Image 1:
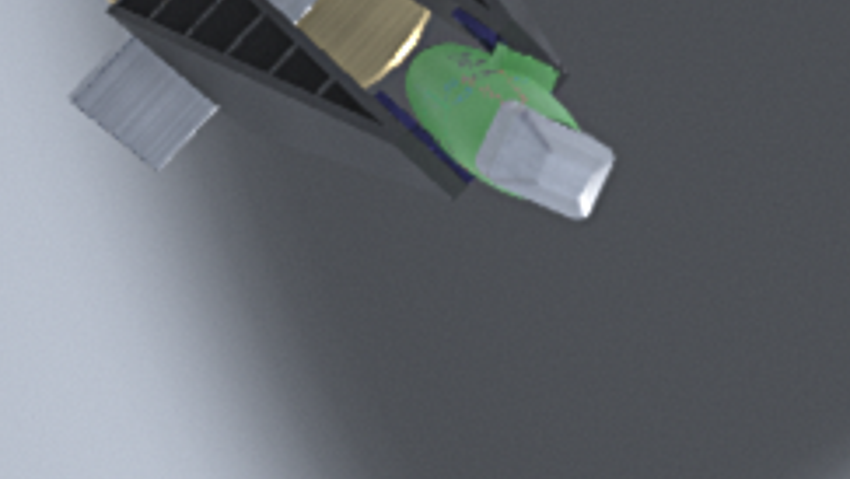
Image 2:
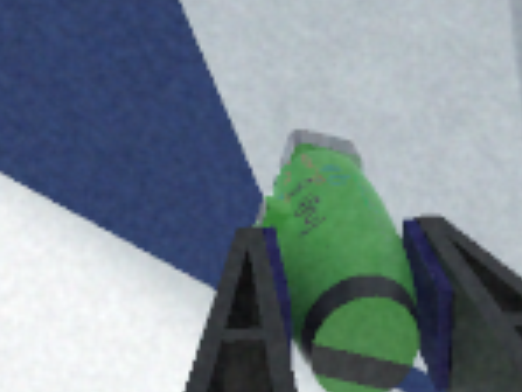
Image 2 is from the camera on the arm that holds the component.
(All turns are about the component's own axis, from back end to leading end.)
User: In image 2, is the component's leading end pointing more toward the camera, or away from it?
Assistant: away

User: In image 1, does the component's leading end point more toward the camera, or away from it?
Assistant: toward

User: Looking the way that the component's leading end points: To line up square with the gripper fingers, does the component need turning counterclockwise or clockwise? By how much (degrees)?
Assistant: counterclockwise, 18°

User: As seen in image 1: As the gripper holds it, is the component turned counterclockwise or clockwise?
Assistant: counterclockwise

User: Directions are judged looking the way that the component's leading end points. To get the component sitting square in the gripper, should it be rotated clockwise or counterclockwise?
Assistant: counterclockwise
